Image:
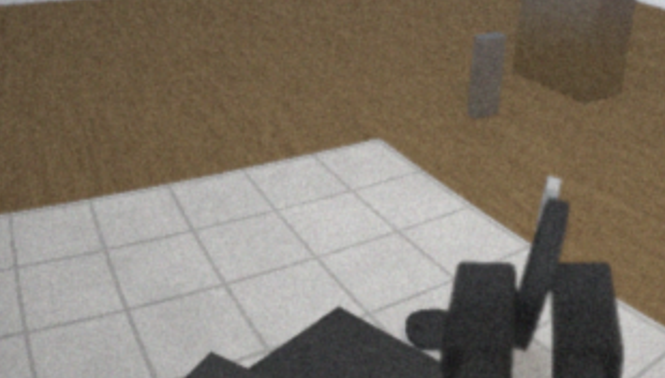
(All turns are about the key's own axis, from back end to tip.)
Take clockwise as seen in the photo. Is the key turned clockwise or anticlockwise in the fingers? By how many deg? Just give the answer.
16 deg clockwise
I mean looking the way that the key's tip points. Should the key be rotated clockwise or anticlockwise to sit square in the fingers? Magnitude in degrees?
16 deg anticlockwise
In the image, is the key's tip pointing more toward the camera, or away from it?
Away
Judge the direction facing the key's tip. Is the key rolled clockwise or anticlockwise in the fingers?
Anticlockwise
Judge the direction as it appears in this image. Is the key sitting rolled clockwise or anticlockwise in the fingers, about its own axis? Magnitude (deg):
16 deg clockwise
